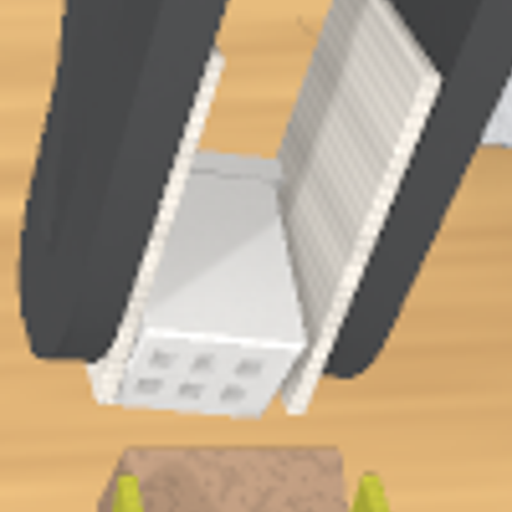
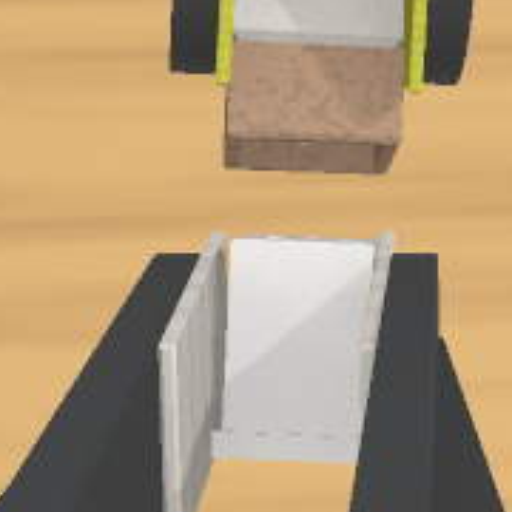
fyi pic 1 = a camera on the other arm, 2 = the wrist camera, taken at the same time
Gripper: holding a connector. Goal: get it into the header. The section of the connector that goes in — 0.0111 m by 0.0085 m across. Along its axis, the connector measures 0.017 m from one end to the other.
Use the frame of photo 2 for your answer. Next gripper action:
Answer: Tilt the connector's tail end 15° to the near side, pivoting on its tip. Roll it 9° clockwise, as seen from its tail end. Then guide it straight in.
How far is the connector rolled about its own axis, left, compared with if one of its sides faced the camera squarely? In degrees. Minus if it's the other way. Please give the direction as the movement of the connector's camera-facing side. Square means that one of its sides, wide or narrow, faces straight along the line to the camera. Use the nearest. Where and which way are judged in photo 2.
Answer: 5
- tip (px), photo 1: (205, 378)
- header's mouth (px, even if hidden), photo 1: (213, 473)
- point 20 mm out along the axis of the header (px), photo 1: (189, 202)
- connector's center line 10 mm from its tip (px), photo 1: (186, 264)
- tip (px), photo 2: (307, 239)
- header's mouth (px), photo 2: (310, 156)
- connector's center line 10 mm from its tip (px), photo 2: (301, 365)
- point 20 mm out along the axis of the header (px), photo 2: (303, 406)
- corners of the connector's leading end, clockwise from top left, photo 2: (231, 238), (245, 234), (380, 239), (373, 244)
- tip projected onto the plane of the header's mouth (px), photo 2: (310, 156)
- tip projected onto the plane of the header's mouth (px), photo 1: (213, 473)
